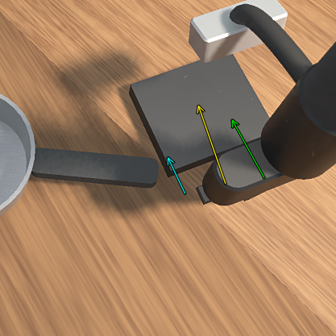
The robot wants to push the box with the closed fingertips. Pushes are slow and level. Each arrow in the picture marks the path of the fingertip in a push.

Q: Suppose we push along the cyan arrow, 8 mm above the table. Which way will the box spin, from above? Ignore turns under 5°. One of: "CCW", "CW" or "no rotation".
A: CW
